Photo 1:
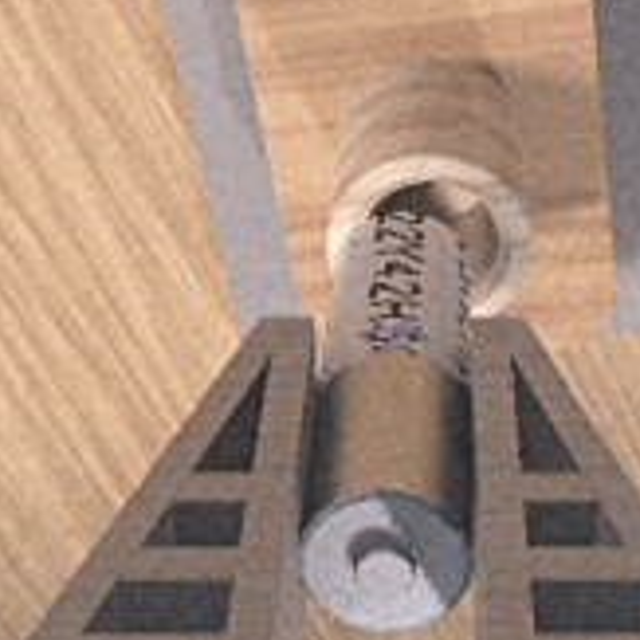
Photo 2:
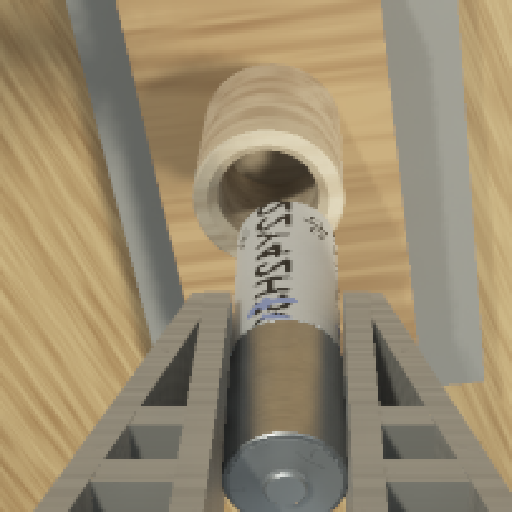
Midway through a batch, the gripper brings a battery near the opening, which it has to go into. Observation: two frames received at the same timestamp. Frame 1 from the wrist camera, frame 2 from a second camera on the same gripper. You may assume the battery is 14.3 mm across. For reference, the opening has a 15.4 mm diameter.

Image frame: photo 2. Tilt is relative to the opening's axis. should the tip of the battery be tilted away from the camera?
yes
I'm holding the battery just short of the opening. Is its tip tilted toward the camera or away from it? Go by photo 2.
Toward the camera.
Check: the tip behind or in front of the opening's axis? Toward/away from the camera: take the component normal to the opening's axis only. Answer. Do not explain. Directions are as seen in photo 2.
Behind
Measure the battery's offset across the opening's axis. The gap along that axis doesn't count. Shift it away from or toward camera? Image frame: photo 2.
Toward
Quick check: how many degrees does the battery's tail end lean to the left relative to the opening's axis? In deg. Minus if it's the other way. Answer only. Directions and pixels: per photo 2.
-1
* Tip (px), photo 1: (402, 270)
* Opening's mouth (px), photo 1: (429, 249)
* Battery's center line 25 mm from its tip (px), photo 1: (394, 397)
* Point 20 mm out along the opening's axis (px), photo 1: (430, 348)
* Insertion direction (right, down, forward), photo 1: [0.00, -0.54, 0.84]
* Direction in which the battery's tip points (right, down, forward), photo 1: [0.02, -0.51, 0.86]
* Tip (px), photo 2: (286, 242)
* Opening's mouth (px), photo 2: (268, 201)
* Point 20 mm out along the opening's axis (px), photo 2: (263, 269)
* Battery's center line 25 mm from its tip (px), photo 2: (286, 346)
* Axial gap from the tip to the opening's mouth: 0.0085 m
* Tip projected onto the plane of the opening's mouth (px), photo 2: (287, 214)
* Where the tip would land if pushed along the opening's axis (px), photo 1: (403, 231)
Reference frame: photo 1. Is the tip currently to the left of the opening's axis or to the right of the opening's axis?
Left
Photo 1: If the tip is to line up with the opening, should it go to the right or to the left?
Right
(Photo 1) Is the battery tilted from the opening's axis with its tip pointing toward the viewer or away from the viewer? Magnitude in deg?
3° away
